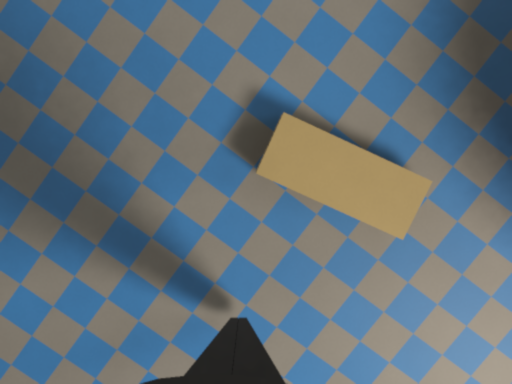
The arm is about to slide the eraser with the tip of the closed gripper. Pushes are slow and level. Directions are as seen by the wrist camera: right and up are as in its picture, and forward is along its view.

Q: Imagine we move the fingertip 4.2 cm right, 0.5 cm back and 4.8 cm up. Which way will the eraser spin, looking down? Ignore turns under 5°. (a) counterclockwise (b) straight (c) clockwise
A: a
